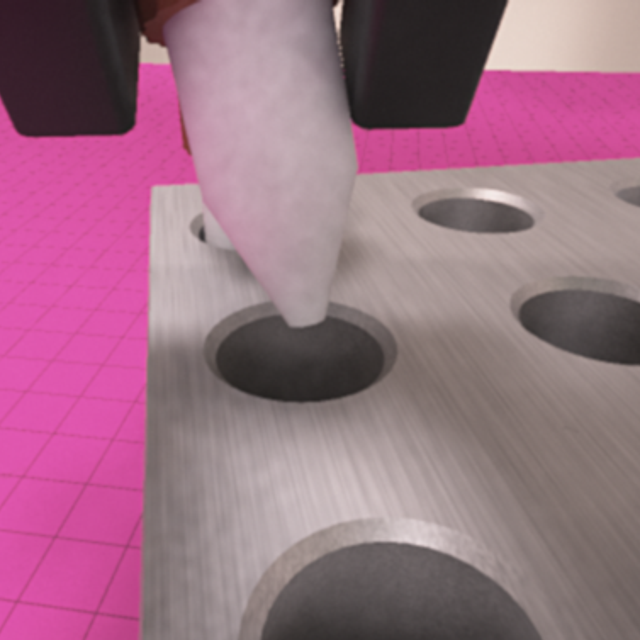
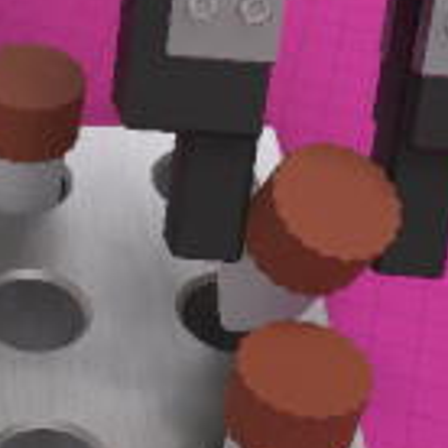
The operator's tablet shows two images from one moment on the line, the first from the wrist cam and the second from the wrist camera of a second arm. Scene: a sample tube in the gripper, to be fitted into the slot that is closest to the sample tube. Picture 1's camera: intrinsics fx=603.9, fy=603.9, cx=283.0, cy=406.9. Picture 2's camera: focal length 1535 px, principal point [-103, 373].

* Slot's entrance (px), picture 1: [300, 344]
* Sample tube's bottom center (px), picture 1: [306, 321]
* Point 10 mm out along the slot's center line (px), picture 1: [301, 263]
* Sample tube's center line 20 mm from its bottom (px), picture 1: [271, 143]
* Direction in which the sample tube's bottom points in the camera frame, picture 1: [0.20, 0.92, 0.33]
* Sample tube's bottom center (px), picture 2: [231, 320]
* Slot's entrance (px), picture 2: [235, 311]
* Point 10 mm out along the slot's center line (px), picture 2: [245, 272]
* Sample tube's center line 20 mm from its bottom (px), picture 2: [274, 272]
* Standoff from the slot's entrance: 0.9 mm
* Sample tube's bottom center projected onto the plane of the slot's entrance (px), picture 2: [230, 324]
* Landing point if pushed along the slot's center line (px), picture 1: [306, 328]

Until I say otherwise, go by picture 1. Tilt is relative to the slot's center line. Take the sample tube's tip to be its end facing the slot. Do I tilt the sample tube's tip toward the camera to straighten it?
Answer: No.

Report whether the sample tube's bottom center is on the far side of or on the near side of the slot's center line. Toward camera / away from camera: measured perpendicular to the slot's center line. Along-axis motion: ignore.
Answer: Far side

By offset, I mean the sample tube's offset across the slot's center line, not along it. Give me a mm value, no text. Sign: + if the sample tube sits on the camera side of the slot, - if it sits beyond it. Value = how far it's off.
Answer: -3.6

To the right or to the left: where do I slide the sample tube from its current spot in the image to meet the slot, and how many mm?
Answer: To the left, 0.7 mm

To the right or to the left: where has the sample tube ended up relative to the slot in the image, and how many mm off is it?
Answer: To the right, 0.7 mm
